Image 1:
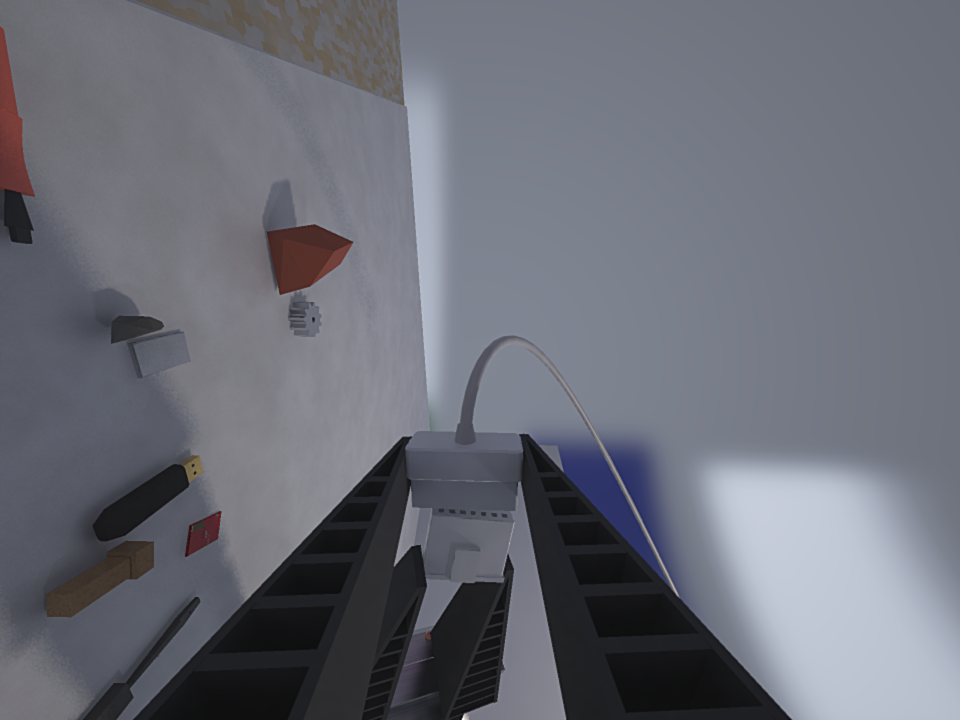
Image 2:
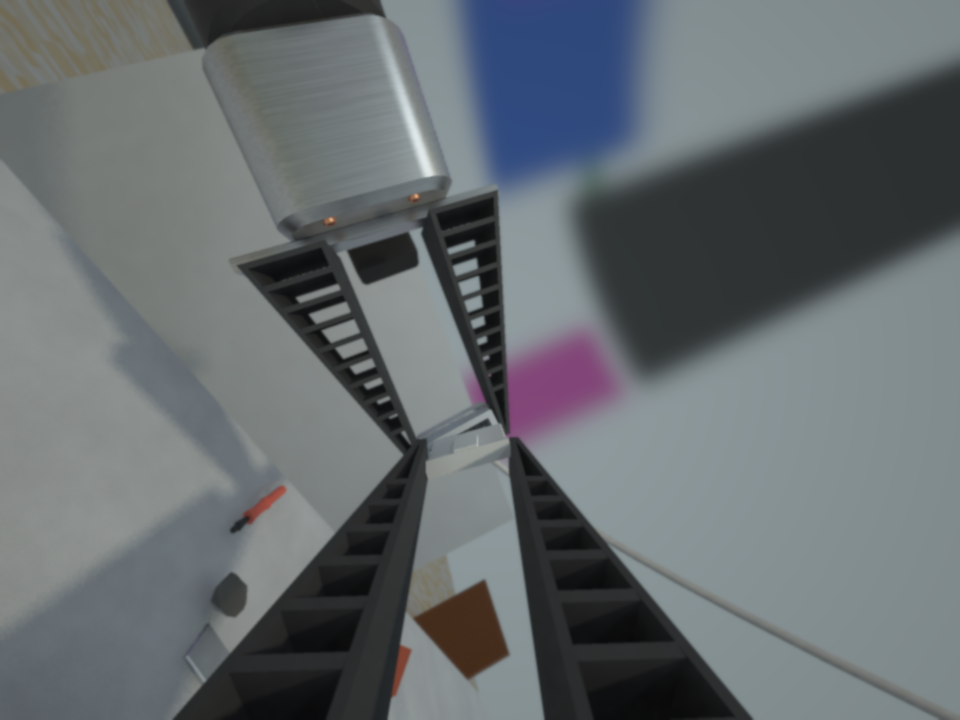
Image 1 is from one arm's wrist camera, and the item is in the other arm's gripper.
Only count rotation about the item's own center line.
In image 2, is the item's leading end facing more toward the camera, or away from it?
Away
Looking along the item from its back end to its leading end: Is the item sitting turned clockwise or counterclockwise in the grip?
Counterclockwise
